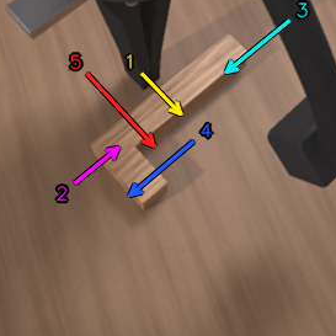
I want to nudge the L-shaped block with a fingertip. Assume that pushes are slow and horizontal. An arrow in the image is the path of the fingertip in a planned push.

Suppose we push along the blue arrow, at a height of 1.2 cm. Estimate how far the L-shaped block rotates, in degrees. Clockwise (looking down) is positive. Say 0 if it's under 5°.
9
